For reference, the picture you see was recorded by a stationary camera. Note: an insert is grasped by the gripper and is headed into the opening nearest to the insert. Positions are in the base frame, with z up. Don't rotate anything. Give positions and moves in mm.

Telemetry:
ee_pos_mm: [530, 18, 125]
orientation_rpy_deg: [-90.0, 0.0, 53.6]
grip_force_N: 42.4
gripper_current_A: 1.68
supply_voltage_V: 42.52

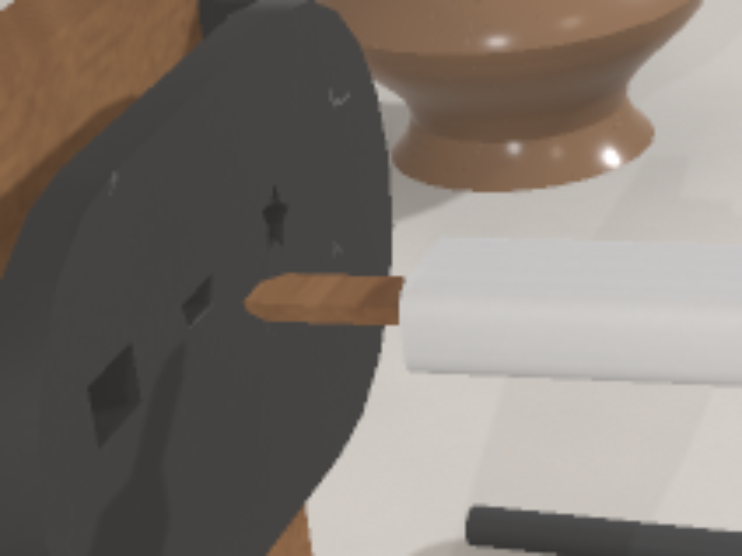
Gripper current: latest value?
1.68 A
